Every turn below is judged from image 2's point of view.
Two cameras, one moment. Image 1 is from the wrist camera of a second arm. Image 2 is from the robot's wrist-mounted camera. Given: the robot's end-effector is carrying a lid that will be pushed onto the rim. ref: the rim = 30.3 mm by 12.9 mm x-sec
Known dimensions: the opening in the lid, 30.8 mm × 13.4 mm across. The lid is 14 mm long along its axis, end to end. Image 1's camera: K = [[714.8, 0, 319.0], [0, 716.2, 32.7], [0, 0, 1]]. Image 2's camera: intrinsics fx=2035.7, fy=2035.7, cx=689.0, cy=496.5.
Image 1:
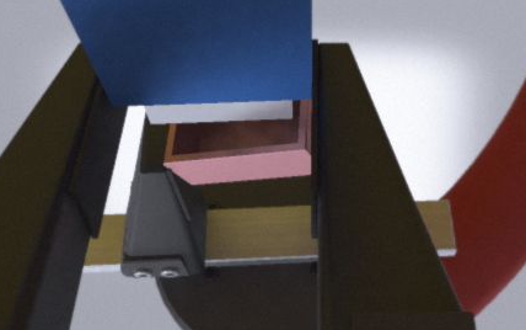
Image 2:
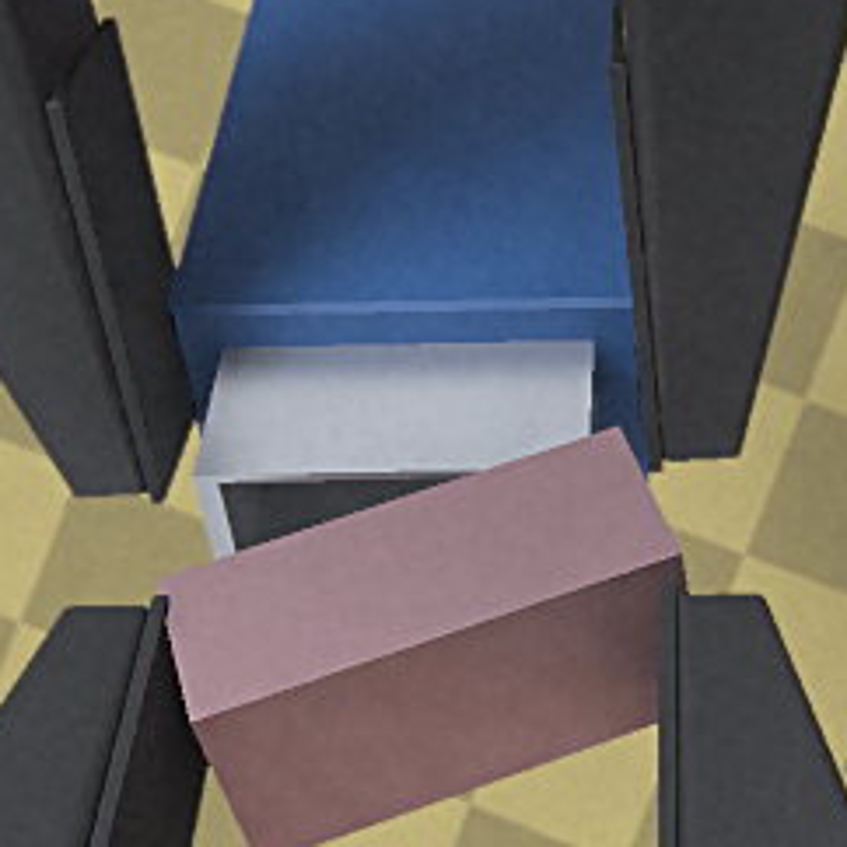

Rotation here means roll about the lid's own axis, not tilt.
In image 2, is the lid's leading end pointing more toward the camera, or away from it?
away
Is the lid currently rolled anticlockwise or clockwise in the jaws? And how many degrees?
anticlockwise, 5°
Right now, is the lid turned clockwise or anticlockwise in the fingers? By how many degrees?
anticlockwise, 5°
